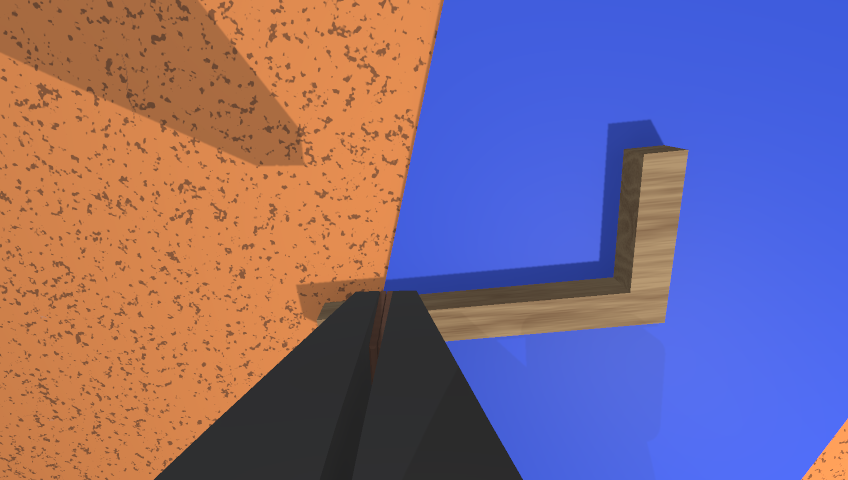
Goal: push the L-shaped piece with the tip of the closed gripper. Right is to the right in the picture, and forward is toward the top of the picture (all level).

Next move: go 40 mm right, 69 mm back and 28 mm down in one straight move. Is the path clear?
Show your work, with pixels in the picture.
Path of the gripper's tip: (387, 307) to (496, 421)
Height above the table: 55 mm to 27 mm
Nothing is in the way.
Answer: Yes
